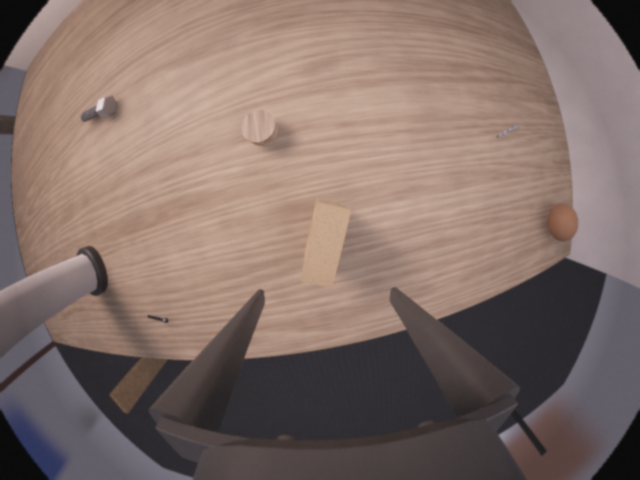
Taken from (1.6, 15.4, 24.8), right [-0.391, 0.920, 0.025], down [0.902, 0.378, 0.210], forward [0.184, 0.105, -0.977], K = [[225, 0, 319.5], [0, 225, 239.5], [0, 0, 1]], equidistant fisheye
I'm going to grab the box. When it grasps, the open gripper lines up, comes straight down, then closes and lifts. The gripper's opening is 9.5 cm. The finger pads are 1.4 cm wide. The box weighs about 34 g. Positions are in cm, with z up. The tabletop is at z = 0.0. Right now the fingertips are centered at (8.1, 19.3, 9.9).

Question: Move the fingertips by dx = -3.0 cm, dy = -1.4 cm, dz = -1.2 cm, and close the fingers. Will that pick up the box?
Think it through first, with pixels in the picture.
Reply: Open fingertips: (263, 249) and (387, 248)
Their height above the table: 8.6 cm
Way in: clear.
Between the pads: nothing. They close 0.2 cm short of it.
Answer: No
